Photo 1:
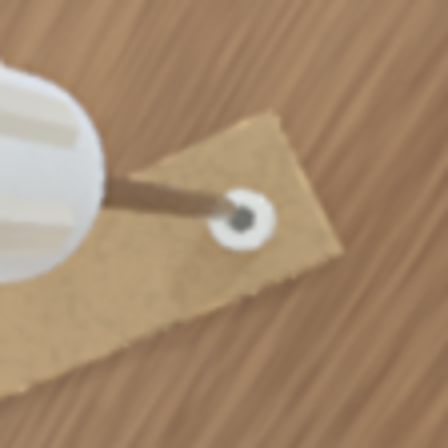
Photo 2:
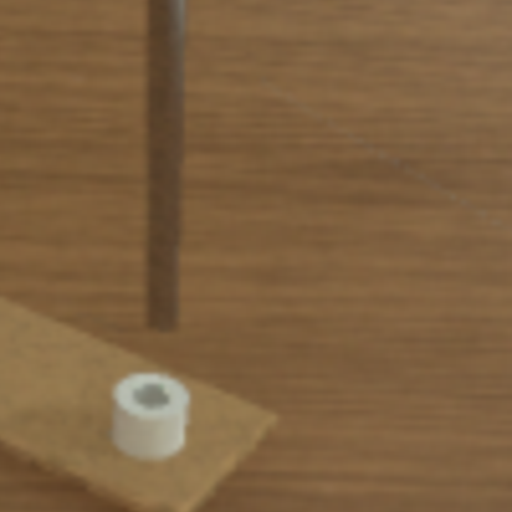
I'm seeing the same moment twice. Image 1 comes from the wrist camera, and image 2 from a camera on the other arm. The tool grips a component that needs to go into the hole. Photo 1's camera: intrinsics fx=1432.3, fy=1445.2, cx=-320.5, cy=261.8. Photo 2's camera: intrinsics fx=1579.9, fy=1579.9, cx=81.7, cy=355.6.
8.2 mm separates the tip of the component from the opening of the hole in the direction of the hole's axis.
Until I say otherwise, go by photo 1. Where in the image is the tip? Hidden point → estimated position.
[223, 208]
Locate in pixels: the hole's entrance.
[240, 219]
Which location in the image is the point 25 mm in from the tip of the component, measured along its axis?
[167, 200]
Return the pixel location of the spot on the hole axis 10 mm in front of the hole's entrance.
[229, 216]
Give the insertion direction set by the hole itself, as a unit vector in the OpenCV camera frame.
[0.48, 0.02, 0.88]
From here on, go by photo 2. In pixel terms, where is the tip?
[161, 325]
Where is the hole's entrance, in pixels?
[151, 395]
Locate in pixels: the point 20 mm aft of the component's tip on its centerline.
[164, 149]
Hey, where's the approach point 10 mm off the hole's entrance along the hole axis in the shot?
[160, 319]
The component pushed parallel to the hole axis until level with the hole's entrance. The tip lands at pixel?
[154, 387]
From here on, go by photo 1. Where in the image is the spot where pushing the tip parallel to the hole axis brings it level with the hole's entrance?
[231, 211]
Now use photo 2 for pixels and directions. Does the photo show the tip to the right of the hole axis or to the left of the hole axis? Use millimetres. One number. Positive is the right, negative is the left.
0.3
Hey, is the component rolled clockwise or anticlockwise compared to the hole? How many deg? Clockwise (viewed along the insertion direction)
Hard to tell from this view: probably between 18° clockwise and 16° anticlockwise. A closer look or another angle would help.
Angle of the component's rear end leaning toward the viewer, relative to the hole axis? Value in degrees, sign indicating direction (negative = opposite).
-5
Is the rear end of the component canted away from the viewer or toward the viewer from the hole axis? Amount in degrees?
Away, 5°
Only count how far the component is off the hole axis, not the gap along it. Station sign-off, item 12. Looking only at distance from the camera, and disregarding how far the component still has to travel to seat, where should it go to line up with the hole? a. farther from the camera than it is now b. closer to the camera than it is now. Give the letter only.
b
